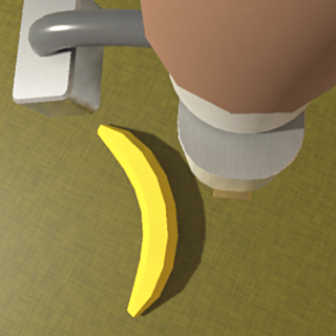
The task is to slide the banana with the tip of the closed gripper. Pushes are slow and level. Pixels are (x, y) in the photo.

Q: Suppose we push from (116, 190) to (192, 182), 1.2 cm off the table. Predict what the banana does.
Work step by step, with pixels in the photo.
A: In the photo, it goes mostly right.
The center of mass is at (148, 210).
The push's line passes above the center of mass.
Pushing right, above the center of mass, turns it clockwise.
Answer: It slides, and turns clockwise by about 40° (seen from above).
